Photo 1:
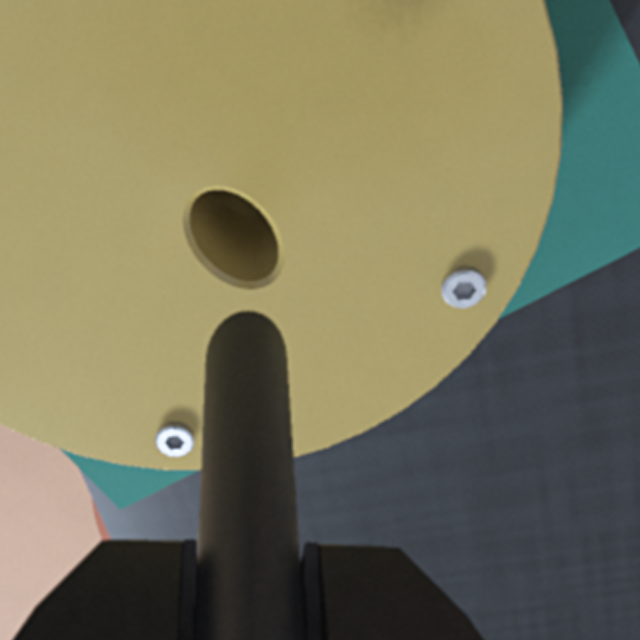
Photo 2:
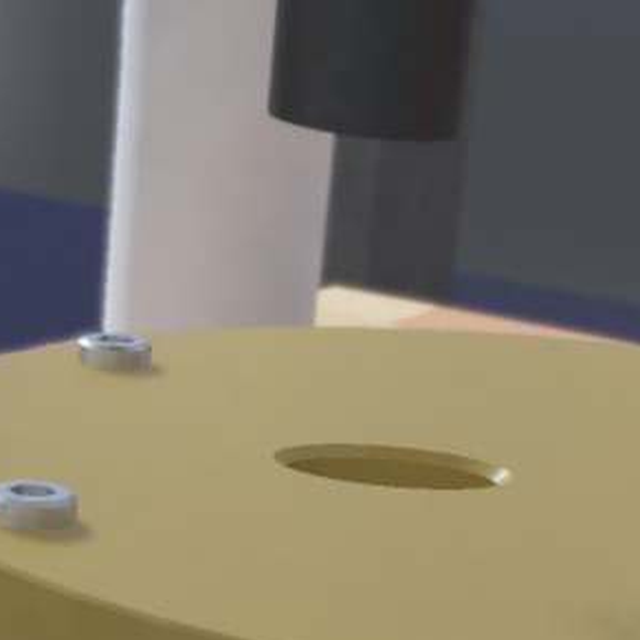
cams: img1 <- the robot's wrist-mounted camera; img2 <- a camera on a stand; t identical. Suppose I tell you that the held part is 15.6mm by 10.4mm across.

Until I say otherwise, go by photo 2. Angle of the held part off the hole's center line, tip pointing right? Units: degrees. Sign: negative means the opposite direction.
0
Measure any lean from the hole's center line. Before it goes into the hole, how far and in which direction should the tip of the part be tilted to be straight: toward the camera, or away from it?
3° toward the camera
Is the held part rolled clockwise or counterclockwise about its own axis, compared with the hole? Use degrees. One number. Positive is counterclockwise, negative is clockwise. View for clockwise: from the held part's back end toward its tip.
-37
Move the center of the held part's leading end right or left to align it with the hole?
right
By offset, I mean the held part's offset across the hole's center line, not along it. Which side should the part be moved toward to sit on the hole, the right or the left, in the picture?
right
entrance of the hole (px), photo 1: (234, 239)
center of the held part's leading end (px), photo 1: (246, 363)
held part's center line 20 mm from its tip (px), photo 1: (247, 462)
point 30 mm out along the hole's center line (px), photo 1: (220, 362)
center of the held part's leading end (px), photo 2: (363, 122)
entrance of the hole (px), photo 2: (391, 466)
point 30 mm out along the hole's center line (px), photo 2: (440, 47)
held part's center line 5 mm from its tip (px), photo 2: (370, 49)
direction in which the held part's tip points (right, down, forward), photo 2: [-0.02, 0.91, 0.42]
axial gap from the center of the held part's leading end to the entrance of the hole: 0.0246 m
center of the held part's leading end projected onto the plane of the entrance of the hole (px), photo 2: (327, 460)
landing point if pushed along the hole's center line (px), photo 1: (254, 264)
